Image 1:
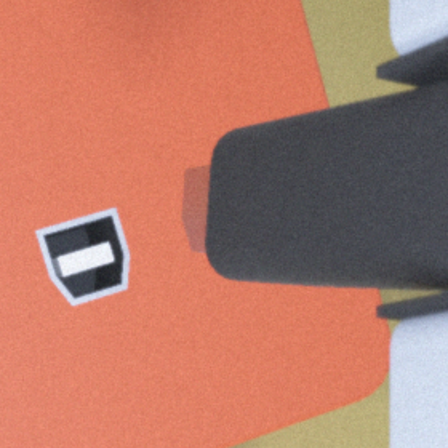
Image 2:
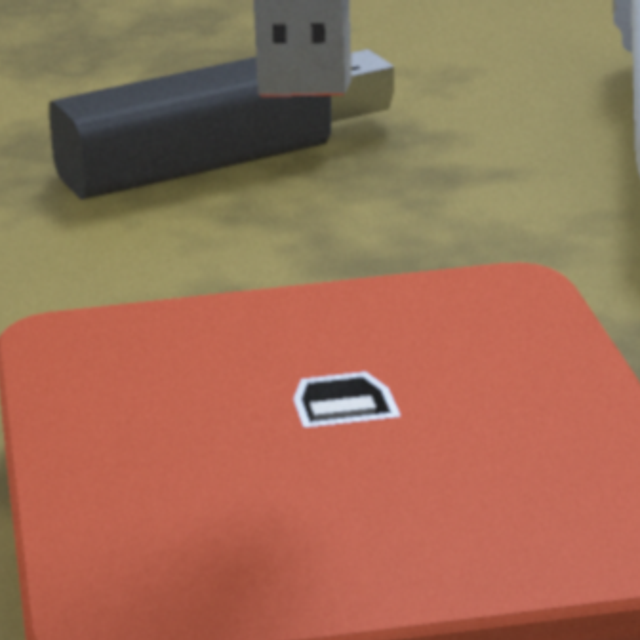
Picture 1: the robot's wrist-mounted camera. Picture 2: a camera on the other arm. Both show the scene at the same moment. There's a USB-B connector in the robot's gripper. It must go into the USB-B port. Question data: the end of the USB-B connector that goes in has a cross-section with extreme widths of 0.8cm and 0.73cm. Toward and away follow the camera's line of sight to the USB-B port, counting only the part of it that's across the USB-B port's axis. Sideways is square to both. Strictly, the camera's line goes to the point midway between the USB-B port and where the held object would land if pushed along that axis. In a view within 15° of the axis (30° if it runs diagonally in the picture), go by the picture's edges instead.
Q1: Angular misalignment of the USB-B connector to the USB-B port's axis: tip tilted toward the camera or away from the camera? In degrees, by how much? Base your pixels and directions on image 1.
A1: 0 degrees
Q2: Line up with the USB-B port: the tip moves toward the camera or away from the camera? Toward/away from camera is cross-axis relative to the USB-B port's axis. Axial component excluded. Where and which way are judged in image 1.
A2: Toward
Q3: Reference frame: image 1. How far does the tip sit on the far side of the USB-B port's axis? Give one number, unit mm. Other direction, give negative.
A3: 3.3
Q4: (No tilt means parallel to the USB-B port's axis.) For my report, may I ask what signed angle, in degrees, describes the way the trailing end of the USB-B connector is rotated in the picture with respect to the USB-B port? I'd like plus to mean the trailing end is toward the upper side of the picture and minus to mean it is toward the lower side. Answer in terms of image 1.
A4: -6°
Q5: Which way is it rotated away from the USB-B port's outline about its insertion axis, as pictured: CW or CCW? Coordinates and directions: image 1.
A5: CW
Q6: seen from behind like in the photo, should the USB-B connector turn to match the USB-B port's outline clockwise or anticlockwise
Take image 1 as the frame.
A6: anticlockwise
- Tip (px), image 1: (221, 213)
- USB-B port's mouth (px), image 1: (87, 258)
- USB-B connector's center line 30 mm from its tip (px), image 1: (388, 200)
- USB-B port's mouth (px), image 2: (342, 398)
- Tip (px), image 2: (307, 84)
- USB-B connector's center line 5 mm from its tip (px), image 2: (305, 30)
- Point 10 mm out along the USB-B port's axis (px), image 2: (343, 313)
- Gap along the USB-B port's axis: 34.3 mm
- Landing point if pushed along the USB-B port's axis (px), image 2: (310, 401)
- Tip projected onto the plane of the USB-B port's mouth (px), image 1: (115, 252)
